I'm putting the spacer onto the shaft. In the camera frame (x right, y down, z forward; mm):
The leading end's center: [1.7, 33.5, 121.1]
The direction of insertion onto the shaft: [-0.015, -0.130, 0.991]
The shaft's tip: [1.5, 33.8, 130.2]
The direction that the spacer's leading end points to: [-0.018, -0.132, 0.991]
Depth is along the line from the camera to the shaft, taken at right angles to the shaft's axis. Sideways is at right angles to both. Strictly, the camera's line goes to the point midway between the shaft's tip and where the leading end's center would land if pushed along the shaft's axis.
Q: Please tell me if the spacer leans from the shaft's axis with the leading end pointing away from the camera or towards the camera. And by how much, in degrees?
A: 0.1° towards

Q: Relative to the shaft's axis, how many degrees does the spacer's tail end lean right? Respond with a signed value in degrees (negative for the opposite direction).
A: 0.2

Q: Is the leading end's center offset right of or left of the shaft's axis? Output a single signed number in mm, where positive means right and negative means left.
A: 0.2

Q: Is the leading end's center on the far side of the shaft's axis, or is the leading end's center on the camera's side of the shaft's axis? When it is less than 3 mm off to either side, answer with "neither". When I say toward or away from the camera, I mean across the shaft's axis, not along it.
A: neither
